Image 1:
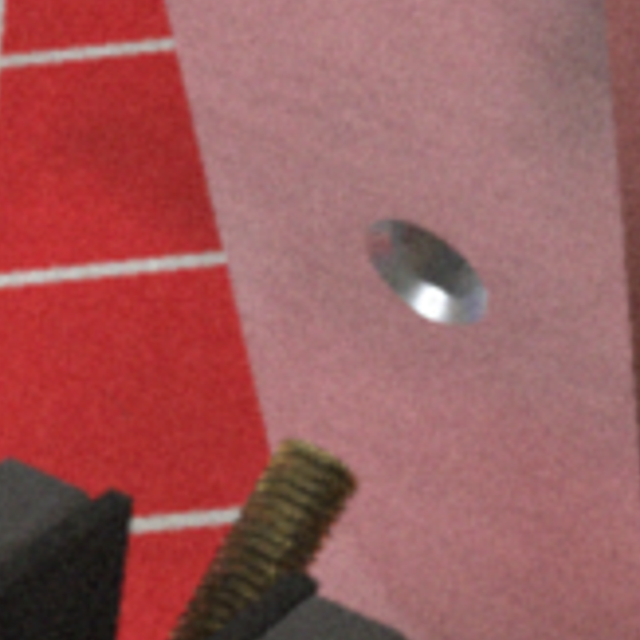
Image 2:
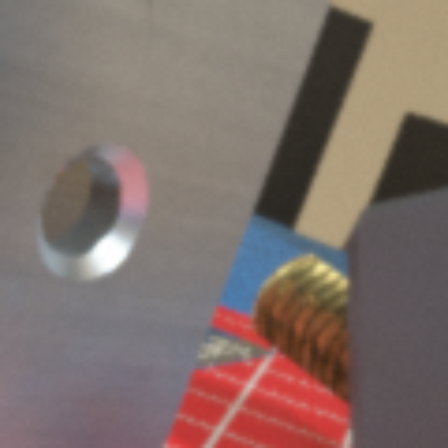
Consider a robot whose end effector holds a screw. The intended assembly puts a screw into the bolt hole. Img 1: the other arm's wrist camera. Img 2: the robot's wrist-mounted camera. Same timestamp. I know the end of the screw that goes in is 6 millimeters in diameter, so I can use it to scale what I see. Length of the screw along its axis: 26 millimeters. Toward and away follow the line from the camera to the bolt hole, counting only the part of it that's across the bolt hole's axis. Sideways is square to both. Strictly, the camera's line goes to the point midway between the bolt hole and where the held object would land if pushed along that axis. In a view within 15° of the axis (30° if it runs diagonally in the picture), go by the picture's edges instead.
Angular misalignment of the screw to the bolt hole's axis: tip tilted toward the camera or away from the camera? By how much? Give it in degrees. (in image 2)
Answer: Toward, 5 deg
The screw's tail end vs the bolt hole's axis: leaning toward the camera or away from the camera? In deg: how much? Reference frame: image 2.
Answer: Away, 5 deg
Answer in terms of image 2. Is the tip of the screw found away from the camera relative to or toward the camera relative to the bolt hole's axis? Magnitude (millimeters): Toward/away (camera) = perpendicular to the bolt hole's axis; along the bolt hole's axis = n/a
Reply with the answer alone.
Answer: Away, 2.3 mm
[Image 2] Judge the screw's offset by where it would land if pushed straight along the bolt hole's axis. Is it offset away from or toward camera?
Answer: Away
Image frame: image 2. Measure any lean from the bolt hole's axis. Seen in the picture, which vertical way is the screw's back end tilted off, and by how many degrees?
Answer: Down, 9°
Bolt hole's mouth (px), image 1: (425,272)
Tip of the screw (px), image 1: (320,462)
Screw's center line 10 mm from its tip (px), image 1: (242,599)
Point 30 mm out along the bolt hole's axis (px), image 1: (165,613)
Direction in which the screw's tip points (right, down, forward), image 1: [0.46, -0.75, 0.47]
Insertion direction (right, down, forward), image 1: [0.53, -0.62, 0.58]
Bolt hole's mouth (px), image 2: (93,213)
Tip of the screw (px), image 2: (285,295)
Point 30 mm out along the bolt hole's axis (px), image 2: (442,381)
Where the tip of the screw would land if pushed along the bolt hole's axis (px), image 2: (118,216)
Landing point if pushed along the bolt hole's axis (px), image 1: (455,283)
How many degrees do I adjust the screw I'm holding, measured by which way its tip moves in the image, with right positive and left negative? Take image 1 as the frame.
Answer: 7°
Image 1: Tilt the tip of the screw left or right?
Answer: Right
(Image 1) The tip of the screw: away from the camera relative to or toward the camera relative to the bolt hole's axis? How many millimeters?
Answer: Toward, 1.2 mm
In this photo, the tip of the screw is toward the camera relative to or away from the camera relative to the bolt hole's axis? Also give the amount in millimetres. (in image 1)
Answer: Toward, 1.2 mm
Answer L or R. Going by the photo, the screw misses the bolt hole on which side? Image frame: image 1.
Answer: R
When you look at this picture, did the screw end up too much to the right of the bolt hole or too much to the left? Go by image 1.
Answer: right
